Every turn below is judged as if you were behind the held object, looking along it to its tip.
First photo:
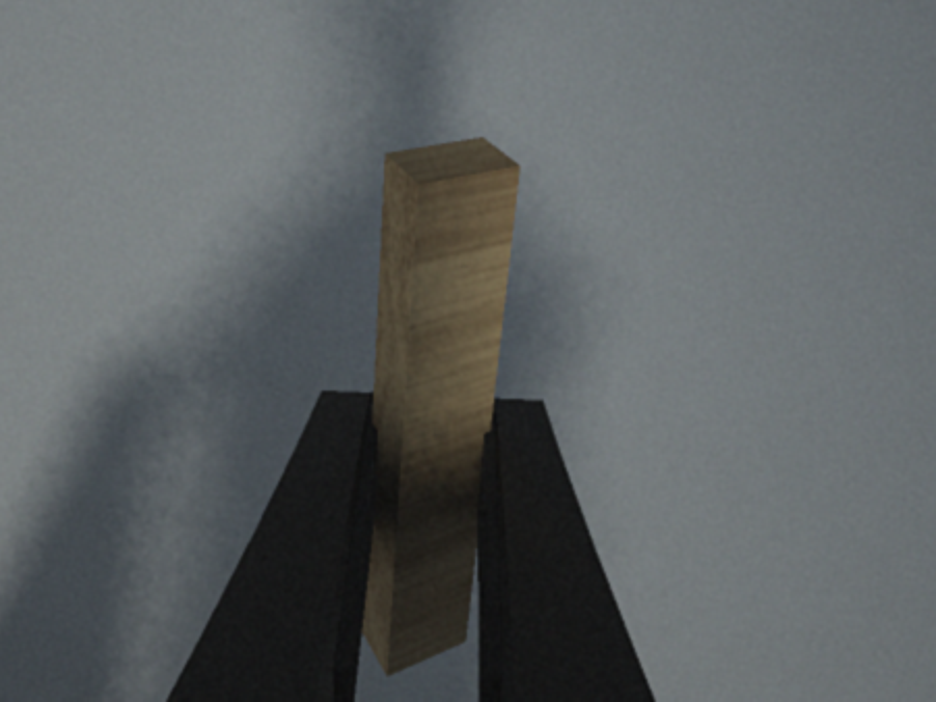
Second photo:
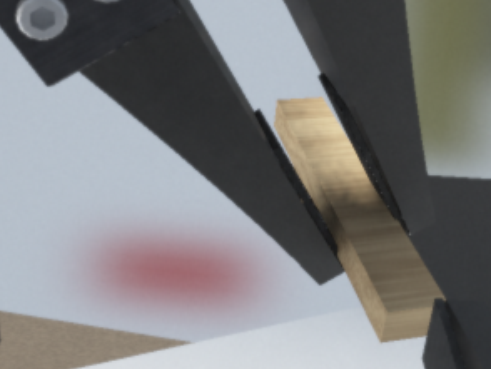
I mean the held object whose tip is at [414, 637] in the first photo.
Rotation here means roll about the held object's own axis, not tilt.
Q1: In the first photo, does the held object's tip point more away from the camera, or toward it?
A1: Away
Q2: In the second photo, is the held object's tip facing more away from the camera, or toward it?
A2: Toward
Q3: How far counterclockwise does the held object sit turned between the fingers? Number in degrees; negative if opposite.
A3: 30
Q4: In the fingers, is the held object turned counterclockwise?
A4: Yes
